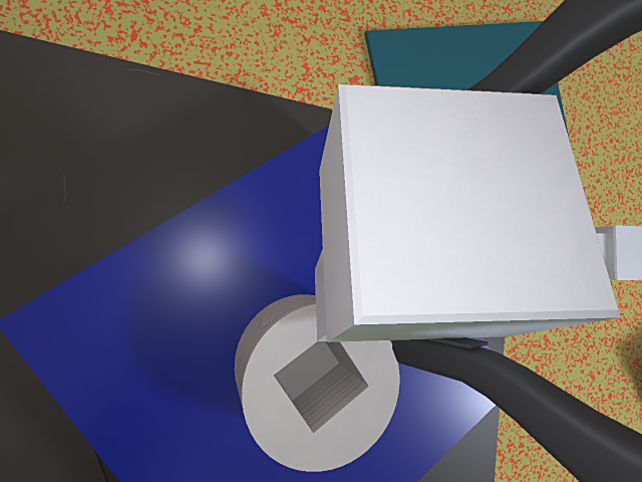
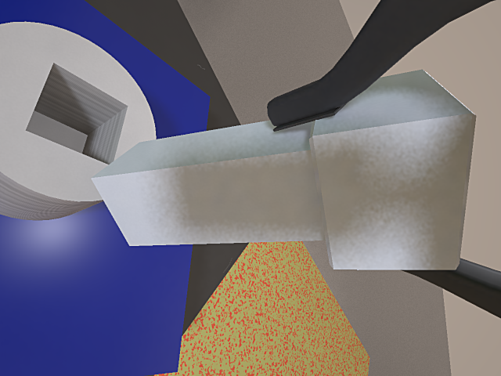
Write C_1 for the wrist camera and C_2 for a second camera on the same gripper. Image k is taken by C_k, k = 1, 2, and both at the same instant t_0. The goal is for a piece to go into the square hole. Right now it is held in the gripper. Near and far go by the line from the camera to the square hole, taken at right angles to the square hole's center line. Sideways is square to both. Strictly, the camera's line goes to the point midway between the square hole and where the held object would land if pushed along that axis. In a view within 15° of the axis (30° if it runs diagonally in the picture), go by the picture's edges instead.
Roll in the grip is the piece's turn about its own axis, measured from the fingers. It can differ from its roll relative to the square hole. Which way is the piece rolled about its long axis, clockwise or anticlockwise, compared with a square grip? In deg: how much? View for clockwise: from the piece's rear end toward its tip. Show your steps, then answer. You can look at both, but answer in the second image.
Across its tip, its midline runs from [117, 158] to [149, 221]
Square in the fingers, that would run from [118, 157] to [149, 222]
So it's rolled about 1° anticlockwise
Final answer: 1° anticlockwise
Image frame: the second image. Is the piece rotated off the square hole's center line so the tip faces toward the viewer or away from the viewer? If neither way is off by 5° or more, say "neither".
toward
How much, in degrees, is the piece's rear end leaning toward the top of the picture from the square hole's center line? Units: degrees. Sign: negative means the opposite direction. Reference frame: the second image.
-16
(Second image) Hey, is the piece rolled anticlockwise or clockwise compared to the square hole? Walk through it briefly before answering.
Across its tip, its midline runs from [117, 158] to [149, 221]
Matched to the square hole, that would run from [106, 175] to [157, 204]
So it's rolled about 35° clockwise
Final answer: clockwise
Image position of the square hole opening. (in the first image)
[322, 380]
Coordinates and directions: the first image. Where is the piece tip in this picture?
[351, 303]
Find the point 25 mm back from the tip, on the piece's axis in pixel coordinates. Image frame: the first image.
[365, 290]
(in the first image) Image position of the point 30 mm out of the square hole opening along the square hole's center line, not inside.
[349, 408]
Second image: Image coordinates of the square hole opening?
[84, 116]
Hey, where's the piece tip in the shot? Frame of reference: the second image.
[134, 191]
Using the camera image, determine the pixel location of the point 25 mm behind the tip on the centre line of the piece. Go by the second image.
[193, 185]
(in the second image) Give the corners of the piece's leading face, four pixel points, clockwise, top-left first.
[90, 178], [139, 142], [166, 201], [129, 246]
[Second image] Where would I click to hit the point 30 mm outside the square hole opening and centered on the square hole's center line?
[127, 80]
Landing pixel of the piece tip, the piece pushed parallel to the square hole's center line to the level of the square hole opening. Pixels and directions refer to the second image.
[122, 196]
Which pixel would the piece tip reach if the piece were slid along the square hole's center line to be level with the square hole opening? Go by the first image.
[343, 301]
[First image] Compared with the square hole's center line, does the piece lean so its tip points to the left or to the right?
right
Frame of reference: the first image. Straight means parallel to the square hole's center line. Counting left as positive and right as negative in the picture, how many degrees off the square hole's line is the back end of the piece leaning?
10°
